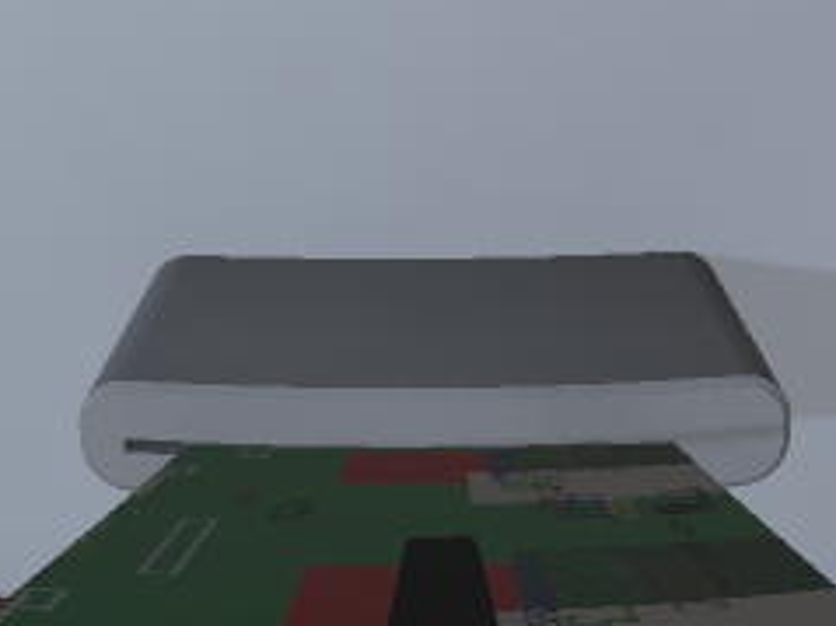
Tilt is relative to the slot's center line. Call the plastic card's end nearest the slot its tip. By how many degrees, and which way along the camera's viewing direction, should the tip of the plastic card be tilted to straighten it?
16.5° toward the camera
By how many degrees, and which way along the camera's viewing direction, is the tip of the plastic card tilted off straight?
16.5° away from the camera
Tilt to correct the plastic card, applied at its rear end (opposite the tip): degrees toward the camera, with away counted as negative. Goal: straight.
-16.5°
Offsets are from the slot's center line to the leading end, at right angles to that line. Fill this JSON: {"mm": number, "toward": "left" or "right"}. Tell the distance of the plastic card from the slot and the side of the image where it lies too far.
{"mm": 7.3, "toward": "right"}
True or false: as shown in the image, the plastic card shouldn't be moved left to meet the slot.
False
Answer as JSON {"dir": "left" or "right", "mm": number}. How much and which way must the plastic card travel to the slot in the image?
{"dir": "left", "mm": 7.3}
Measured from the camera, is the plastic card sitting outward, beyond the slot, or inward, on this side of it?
Inward
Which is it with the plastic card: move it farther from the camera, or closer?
Move it farther from the camera, 1.6 mm.
